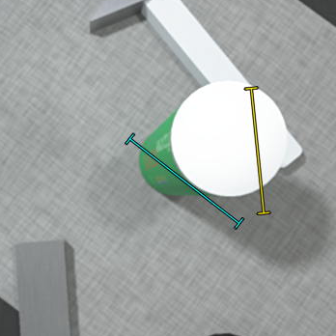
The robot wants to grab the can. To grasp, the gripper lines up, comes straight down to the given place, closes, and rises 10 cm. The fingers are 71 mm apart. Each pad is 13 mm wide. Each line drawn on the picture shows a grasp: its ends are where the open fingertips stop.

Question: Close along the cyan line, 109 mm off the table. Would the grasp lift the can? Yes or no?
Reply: No
